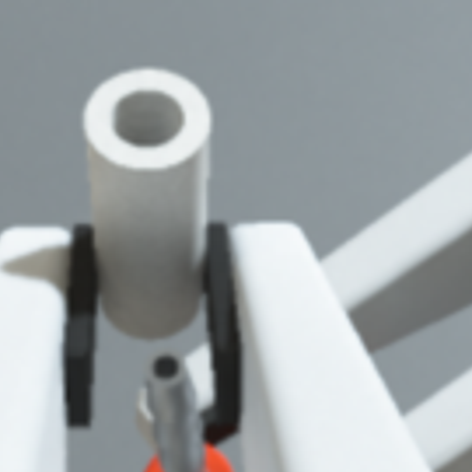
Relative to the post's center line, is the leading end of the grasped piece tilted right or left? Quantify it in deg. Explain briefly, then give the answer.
Leading end at x=150, y=296
20 mm back along its center line: x=148, y=171
If it were straight, that would be at x=127, y=172
The difference has a component of 20.9 px right
At about 12.18 px/mm, that's 20.9 / 12.18 = 1.7 mm
Its top leans asin(1.7 / 20) = 5° that way, so its leading end points left
Final answer: left, 5 deg
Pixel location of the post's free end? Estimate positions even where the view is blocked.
x=165, y=367
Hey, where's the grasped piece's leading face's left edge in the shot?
x=99, y=303
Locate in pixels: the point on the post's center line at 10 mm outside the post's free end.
x=156, y=317
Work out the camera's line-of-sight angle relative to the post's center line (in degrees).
28 deg
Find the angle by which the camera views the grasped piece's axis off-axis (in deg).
31 deg
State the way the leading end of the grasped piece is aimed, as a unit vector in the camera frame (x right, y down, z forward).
[0.01, 0.57, 0.82]
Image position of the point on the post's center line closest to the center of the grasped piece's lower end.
x=154, y=308
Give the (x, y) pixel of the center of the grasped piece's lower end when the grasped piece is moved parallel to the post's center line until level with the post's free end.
x=162, y=356
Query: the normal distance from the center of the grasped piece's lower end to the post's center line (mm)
1.3 mm
